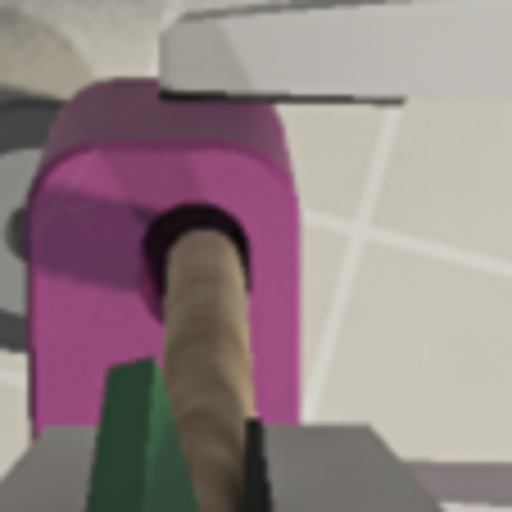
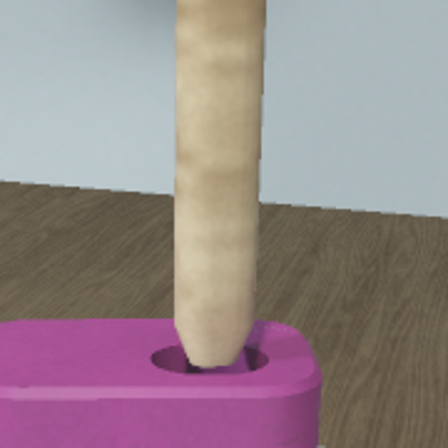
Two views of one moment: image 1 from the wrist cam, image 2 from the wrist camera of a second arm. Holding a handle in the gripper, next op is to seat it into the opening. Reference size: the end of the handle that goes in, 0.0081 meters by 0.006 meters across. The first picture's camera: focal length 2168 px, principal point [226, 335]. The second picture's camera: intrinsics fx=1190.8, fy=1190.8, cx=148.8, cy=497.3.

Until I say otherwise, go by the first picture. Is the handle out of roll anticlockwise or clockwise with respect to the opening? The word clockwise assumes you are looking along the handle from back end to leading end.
Anticlockwise
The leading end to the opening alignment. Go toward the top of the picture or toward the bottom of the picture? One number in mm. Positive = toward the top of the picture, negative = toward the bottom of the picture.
0
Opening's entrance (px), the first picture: [195, 268]
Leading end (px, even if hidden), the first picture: [207, 265]
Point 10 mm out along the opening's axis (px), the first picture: [194, 297]
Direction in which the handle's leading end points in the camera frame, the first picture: [-0.01, -0.27, 0.96]
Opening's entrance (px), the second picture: [209, 358]
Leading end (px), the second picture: [213, 360]
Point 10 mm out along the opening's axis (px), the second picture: [211, 261]
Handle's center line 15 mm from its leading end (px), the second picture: [216, 211]
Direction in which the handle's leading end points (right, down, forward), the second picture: [0.00, 0.91, 0.42]
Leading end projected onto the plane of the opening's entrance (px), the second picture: [213, 362]
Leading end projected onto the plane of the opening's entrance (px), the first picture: [207, 265]
